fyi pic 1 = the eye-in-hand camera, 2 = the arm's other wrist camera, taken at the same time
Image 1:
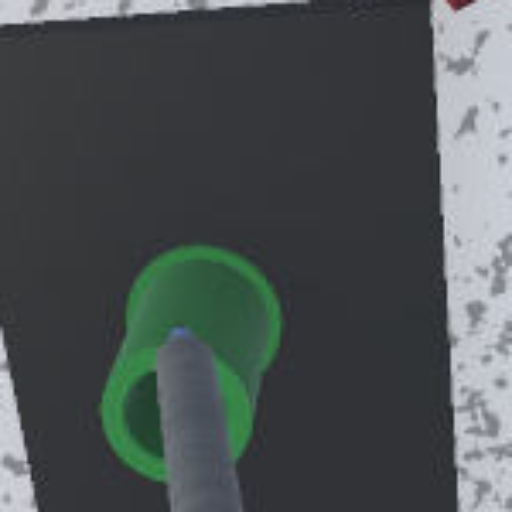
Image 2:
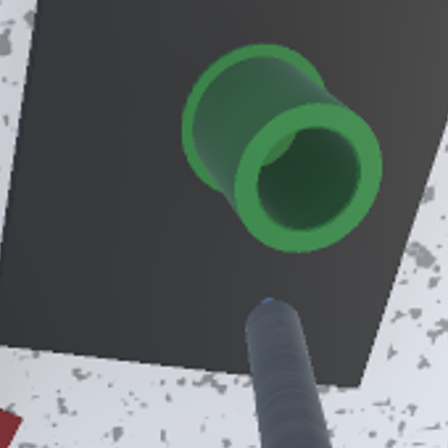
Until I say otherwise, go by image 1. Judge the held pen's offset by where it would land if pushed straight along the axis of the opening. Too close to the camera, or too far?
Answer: Too close.
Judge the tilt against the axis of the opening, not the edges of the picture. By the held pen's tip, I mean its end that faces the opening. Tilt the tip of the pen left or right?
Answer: Right
